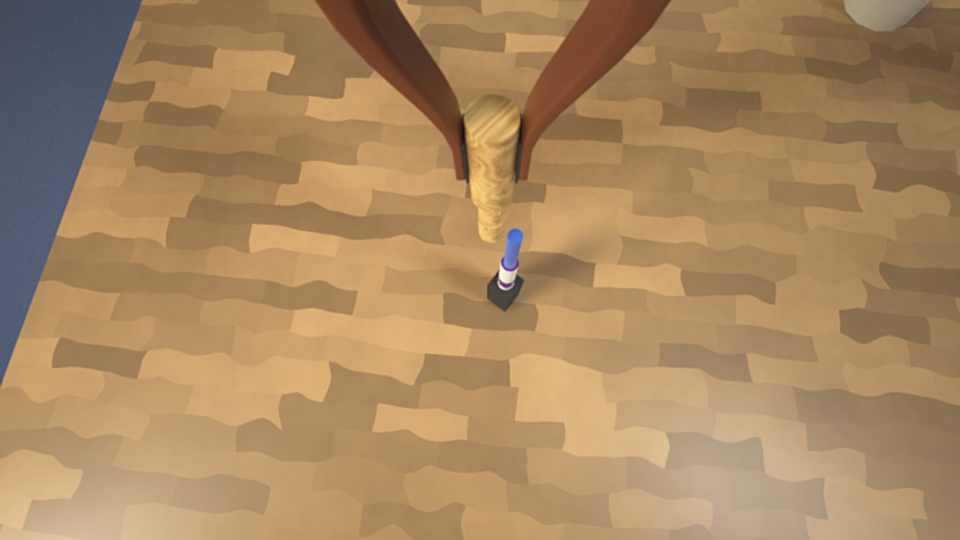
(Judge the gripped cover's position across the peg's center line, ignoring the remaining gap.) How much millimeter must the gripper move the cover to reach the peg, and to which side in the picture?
10.3 mm to the right

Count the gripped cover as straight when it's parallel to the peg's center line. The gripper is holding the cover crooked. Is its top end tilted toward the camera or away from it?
away
